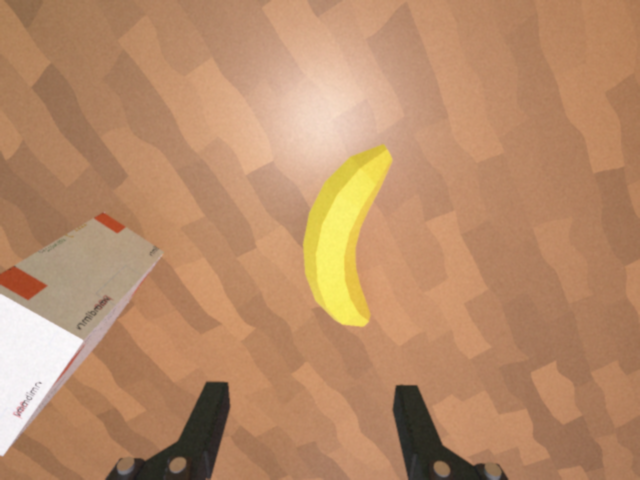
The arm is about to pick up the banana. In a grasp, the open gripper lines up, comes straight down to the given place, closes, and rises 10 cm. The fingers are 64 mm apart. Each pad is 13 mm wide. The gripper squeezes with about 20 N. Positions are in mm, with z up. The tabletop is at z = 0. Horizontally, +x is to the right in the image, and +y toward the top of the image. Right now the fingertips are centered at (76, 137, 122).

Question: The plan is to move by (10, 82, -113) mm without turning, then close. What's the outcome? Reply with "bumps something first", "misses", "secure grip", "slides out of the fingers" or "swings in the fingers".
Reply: bumps something first

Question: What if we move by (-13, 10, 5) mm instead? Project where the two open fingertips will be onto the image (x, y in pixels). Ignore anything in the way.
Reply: (190, 384) and (364, 387)

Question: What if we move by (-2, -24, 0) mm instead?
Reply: (230, 439) and (385, 441)

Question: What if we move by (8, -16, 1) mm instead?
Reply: (252, 428) and (411, 430)

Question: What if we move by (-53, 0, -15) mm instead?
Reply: (112, 367) and (263, 370)
